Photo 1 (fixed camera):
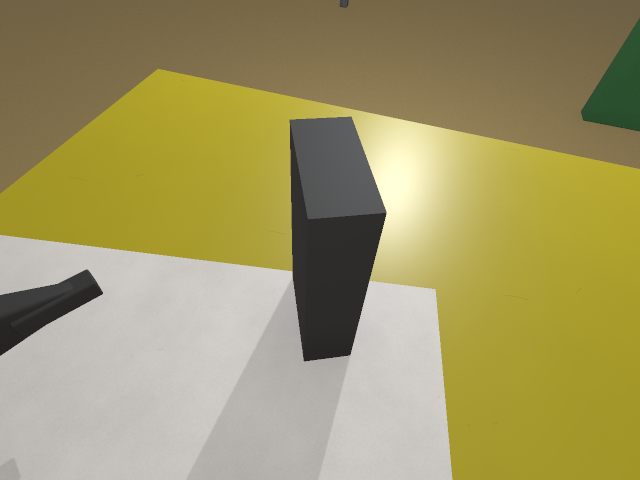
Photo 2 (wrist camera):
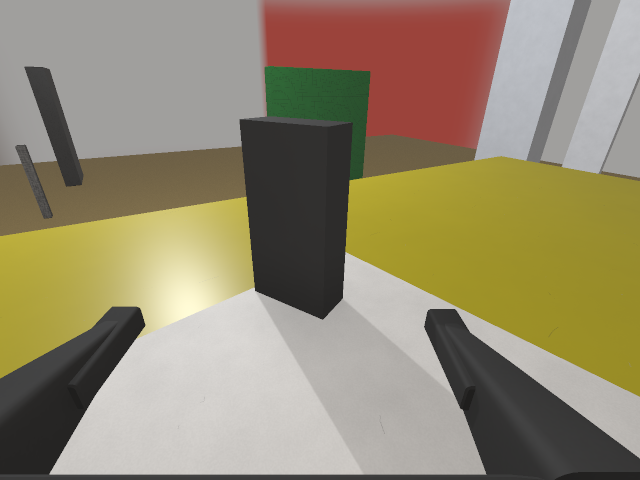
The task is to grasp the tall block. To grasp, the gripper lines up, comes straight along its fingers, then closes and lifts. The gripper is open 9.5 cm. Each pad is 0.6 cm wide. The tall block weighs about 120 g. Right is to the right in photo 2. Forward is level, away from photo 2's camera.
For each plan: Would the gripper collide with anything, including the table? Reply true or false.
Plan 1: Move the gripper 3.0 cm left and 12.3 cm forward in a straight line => true
